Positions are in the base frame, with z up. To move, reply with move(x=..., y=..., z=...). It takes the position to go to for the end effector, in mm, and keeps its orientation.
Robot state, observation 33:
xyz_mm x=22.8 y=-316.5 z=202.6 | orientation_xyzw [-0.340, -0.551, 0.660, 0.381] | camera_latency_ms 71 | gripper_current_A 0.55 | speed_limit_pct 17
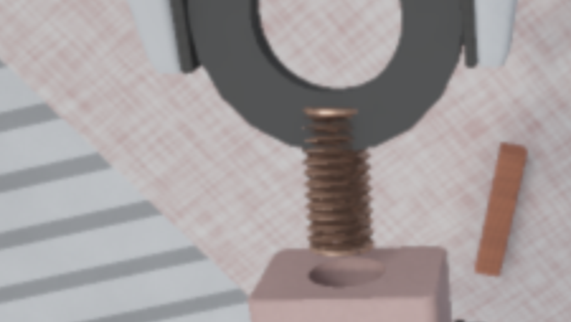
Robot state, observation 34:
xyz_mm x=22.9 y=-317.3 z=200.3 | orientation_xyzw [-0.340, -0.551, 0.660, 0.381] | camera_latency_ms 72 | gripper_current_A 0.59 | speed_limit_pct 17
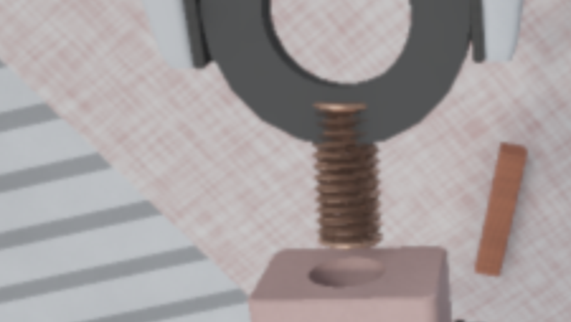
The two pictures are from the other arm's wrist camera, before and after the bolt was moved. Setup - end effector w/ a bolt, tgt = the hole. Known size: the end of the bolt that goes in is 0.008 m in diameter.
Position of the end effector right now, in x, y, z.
x=22.9 y=-317.3 z=200.3
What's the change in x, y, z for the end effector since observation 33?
x=0.1 y=-0.8 z=-2.3
